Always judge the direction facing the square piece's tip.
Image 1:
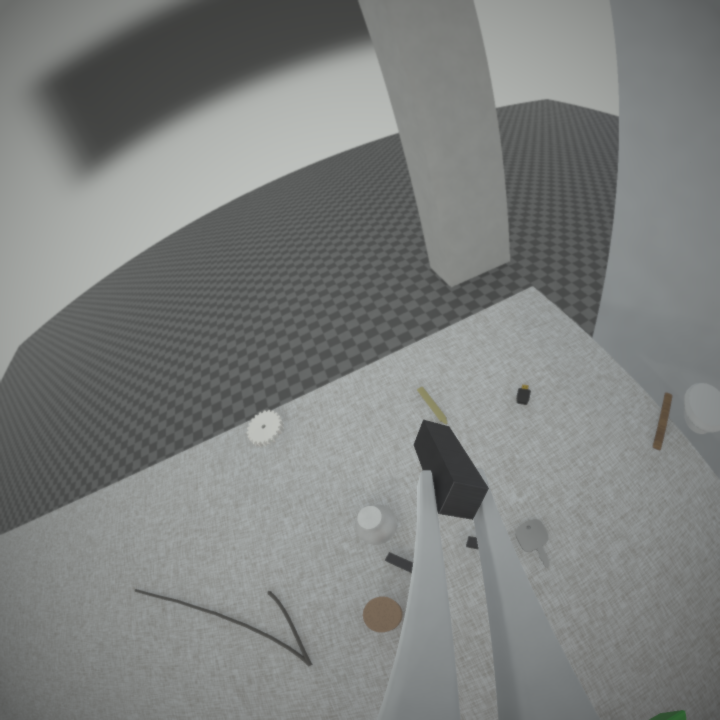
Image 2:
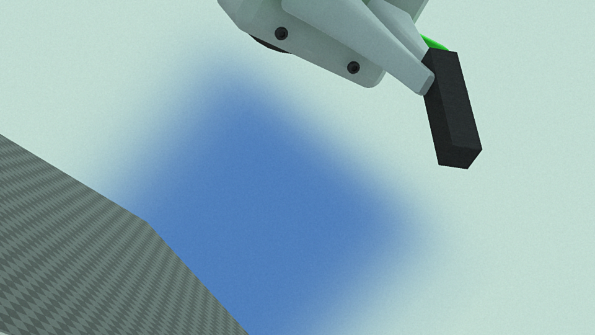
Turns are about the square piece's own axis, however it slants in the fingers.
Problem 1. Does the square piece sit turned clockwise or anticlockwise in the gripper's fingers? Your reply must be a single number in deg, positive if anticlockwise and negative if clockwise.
17

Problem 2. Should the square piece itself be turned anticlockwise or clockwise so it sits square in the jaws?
clockwise
